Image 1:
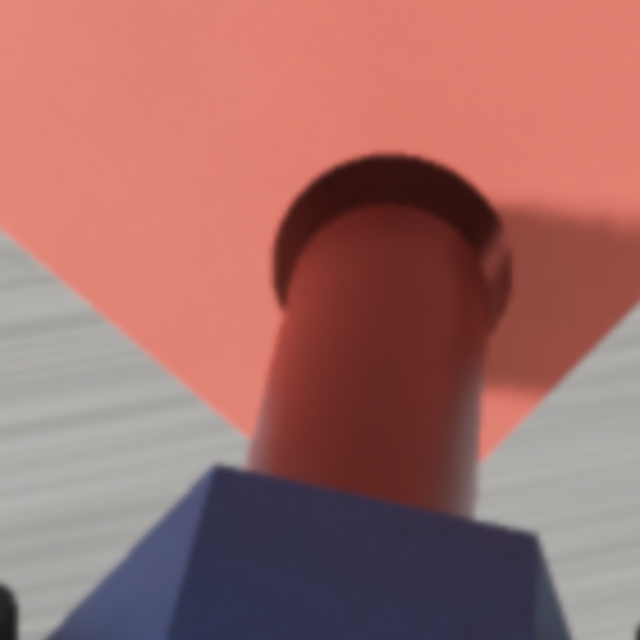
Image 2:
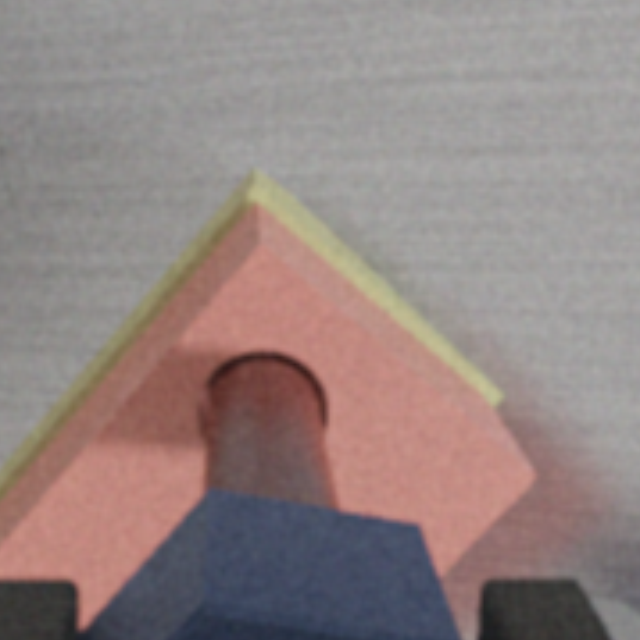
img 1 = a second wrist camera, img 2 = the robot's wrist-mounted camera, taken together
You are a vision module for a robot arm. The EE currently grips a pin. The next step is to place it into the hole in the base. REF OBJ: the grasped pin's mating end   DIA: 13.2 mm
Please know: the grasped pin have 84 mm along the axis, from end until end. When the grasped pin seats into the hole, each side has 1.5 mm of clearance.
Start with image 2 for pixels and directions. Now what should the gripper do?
It's lined up and straight, so slide it straight in.
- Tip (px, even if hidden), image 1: (390, 293)
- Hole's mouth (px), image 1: (391, 270)
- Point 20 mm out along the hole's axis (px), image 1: (375, 374)
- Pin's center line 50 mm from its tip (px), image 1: (340, 611)
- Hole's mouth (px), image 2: (262, 413)
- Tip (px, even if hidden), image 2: (262, 410)
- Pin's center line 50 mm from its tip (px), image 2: (274, 583)
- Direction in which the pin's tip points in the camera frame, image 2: [0.00, -0.31, 0.95]
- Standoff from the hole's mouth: 2.0 mm
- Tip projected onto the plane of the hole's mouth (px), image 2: (262, 406)
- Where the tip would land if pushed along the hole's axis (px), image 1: (392, 284)
